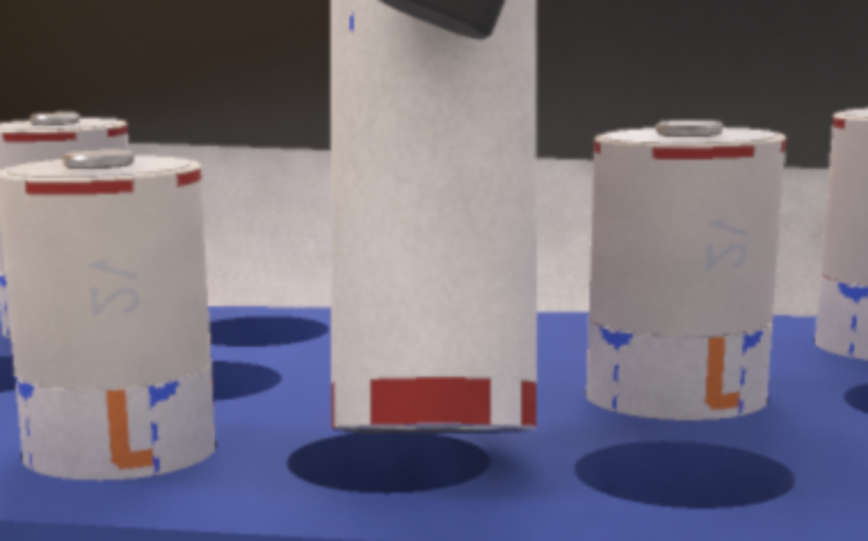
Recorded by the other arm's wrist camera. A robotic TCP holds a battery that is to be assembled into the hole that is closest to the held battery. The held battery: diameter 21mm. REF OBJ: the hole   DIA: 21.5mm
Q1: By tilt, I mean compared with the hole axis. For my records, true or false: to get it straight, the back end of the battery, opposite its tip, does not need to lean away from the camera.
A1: True
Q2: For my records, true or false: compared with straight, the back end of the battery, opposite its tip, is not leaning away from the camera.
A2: False
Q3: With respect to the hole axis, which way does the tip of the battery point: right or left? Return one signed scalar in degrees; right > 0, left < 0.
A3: 0
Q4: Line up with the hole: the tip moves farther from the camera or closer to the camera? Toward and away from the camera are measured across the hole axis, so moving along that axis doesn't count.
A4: farther
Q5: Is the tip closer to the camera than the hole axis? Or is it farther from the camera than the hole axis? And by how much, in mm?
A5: closer, 1.9 mm
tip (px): (433, 431)
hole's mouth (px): (388, 460)
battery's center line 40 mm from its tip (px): (432, 44)
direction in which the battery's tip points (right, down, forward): [0.00, 1.00, -0.02]
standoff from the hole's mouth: 3.7 mm
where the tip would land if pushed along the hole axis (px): (433, 465)
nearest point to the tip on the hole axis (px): (387, 426)
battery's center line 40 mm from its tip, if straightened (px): (432, 24)
